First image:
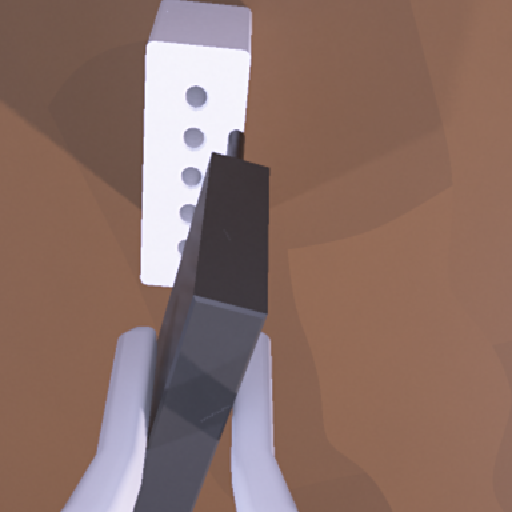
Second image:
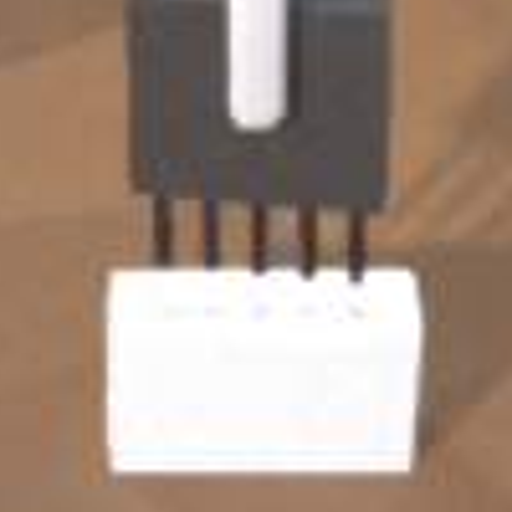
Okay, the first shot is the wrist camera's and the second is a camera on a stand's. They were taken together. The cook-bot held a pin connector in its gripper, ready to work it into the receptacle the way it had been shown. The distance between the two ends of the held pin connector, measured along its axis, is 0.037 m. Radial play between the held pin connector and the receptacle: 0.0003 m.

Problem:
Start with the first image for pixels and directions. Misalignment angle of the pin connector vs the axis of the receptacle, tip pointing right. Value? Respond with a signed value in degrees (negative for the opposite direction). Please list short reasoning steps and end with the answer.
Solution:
Tip at (213, 214)
30 mm back along its center line: (195, 372)
If it were straight, that would be at (199, 363)
The difference has a component of 2.8 px left
At about 10.7 px/mm, that's 2.8 / 10.7 = 0.3 mm
Its back end leans asin(0.3 / 30) = 1° that way, so its tip points right
Final answer: +1
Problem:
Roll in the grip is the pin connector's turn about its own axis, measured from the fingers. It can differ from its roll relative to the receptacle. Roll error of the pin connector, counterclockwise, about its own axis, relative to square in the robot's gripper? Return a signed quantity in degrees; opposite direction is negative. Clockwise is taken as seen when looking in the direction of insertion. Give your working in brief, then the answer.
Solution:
Across its tip, its midline runs from (205, 212) to (220, 217)
Square in the fingers, that would run from (204, 214) to (221, 215)
So it's rolled about 17° clockwise
Final answer: -17
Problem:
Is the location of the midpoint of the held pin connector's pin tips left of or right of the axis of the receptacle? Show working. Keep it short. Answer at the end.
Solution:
Tip at (213, 214), receptacle at (191, 177)
Gap along the axis ≈ 7.5 mm
Pushed straight in, it lands at (215, 187)
Its miss has a component of 25.4 px right
Scale that way ≈ 7.98 px/mm
Offset = 25.4 / 7.98 = 3.2 mm
Final answer: right
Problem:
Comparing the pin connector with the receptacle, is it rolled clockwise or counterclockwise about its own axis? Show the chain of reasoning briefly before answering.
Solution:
Across its tip, its midline runs from (205, 212) to (220, 217)
Matched to the receptacle, that would run from (204, 214) to (221, 215)
So it's rolled about 11° clockwise
Final answer: clockwise
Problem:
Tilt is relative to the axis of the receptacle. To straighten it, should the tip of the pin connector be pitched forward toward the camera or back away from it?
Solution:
The tip should be pitched back away from the camera.
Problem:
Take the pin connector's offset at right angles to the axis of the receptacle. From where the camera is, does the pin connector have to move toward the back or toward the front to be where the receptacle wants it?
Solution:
front
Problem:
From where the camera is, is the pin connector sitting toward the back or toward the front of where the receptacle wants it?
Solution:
back
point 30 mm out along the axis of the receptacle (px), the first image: (172, 307)
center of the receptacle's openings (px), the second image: (264, 308)
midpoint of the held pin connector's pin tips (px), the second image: (259, 272)
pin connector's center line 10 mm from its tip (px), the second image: (259, 198)
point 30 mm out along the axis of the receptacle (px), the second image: (275, 84)
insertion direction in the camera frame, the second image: [0.03, 0.83, 0.55]
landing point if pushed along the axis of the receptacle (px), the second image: (257, 327)
